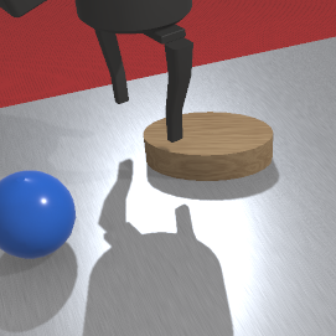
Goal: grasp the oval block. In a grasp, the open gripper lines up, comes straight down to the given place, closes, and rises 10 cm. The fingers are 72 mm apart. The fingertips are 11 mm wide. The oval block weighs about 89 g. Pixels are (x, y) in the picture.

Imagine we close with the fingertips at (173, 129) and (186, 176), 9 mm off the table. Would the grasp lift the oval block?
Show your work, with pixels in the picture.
Way in: clear.
The fingers overlap it by 17 mm from their tips.
Width at the pads: 62 mm
Once gripped, the pads press on it about 15° from head-on.
Weight: about 89 g
Center of mass: (208, 145), 25 mm horizontally from the middle of where it's gripped
The pads can hold that.
Answer: Yes
